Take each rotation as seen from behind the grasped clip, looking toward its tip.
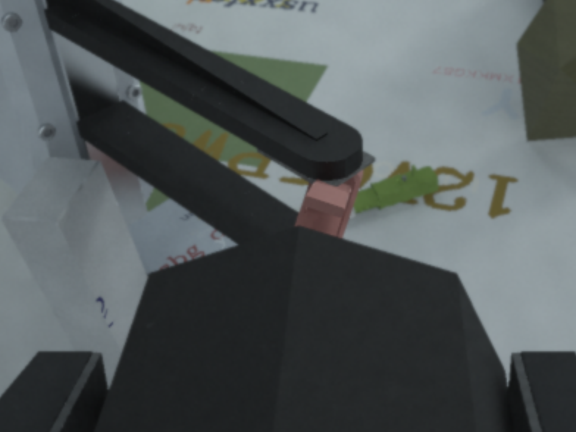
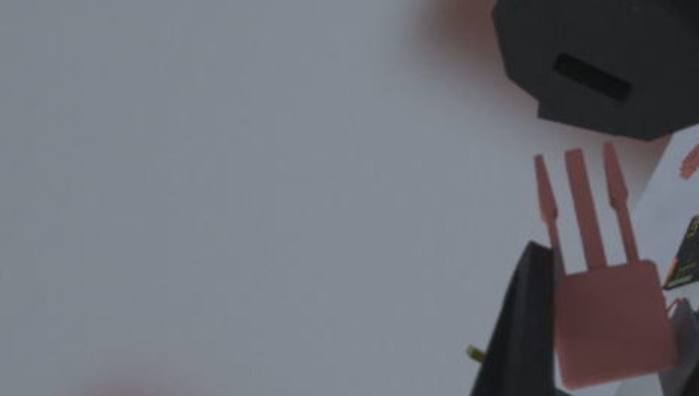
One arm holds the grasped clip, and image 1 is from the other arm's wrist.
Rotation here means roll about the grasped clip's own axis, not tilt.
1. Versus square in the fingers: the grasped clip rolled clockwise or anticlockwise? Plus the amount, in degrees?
18.0 degrees anticlockwise
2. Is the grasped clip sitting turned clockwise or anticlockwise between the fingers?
Anticlockwise
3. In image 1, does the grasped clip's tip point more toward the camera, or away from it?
Toward
